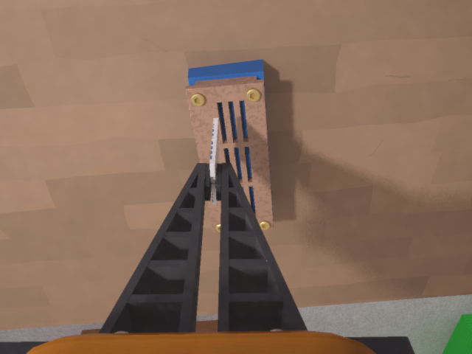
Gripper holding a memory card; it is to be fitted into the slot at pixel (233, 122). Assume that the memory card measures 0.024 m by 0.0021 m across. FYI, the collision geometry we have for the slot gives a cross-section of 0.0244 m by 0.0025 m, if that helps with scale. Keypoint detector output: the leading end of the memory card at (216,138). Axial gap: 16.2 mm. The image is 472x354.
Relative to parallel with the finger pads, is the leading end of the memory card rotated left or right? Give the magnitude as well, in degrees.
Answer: 2° right
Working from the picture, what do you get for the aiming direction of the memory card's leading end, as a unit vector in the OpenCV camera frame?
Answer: [0.01, -0.69, 0.73]
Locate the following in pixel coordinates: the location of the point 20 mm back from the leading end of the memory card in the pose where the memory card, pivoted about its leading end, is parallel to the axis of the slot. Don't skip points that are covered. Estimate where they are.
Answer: (214,163)
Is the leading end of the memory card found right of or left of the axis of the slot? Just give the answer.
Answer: Left
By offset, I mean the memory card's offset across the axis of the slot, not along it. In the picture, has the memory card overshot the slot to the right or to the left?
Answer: It has overshot to the left.
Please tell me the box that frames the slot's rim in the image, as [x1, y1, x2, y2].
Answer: [227, 101, 238, 143]
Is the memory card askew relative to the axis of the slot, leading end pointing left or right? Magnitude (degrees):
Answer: 1° left
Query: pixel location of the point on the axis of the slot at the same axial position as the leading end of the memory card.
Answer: (232,140)
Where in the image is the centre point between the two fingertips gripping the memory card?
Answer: (214,170)
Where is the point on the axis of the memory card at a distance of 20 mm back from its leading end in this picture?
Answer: (214,166)
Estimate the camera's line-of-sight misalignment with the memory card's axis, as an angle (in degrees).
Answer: 38
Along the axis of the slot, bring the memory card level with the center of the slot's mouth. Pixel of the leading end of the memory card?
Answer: (218,121)
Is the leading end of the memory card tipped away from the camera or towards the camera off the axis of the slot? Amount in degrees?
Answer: 5° towards
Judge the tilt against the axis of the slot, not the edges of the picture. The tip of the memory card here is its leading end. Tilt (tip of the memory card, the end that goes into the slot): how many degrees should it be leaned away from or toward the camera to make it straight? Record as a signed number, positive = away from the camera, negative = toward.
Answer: 5°
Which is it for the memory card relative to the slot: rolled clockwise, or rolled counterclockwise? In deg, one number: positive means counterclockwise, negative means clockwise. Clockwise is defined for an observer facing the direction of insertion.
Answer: -6
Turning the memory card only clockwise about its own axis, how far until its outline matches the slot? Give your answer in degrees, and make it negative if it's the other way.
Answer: -6
